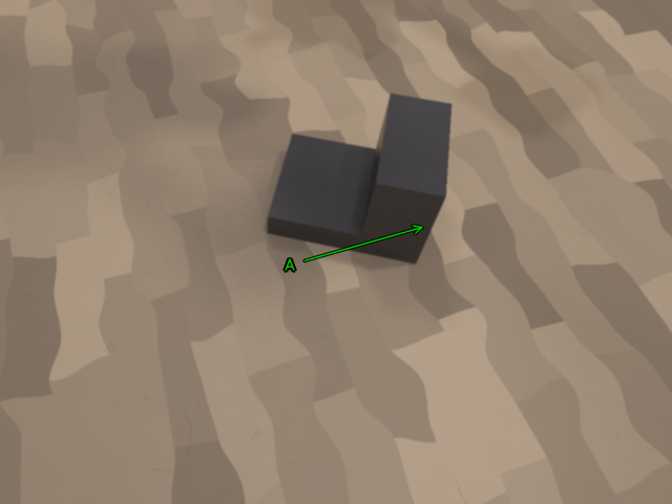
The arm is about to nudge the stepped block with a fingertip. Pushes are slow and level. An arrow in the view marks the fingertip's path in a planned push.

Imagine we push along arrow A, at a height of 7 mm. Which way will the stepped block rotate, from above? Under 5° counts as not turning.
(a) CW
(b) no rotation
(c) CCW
c
